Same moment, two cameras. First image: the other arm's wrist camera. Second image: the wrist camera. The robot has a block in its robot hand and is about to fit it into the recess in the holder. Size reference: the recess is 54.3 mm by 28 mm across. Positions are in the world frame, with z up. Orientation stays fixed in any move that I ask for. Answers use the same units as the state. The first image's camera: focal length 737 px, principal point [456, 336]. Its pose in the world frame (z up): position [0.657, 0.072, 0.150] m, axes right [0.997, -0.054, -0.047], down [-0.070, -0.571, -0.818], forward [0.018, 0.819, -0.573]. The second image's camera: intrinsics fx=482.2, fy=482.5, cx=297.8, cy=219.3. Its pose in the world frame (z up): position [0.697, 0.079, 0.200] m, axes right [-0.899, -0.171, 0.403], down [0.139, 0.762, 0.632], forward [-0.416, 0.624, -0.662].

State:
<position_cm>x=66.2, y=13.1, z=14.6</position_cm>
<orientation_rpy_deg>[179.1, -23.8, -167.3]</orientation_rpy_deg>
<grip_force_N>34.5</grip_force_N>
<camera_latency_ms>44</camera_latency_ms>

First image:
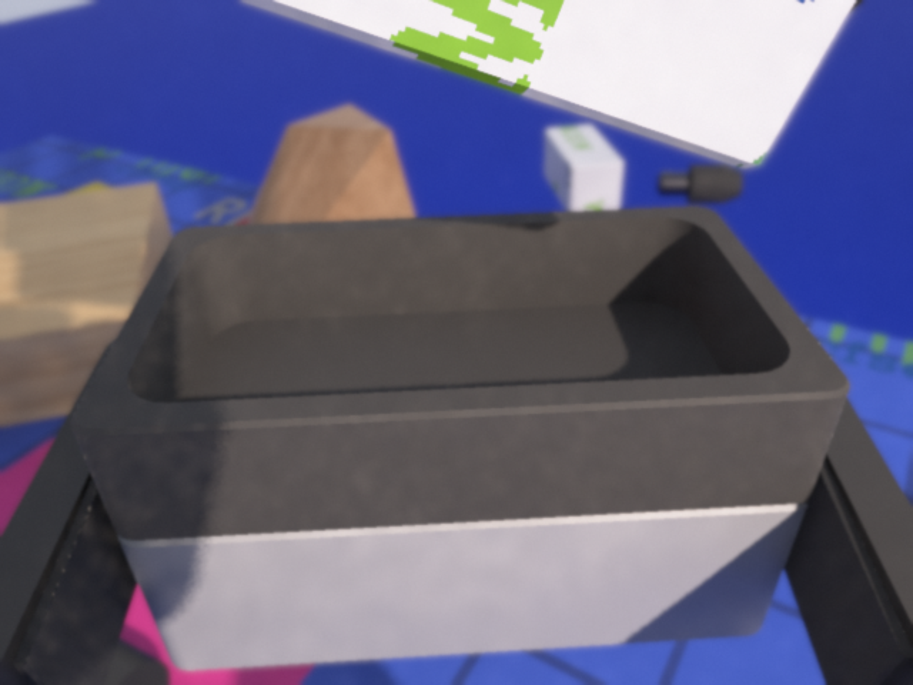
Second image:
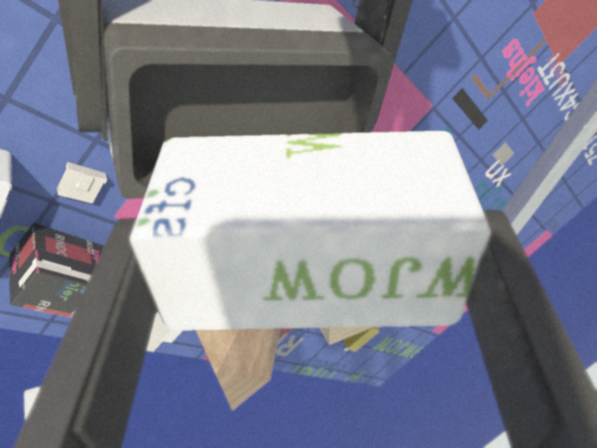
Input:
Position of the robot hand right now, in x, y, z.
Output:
x=66.2, y=13.1, z=14.6
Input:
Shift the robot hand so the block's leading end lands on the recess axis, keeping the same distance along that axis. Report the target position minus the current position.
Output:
x=0.2, y=0.0, z=0.0
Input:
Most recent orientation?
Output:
[179.1, -23.8, -167.3]
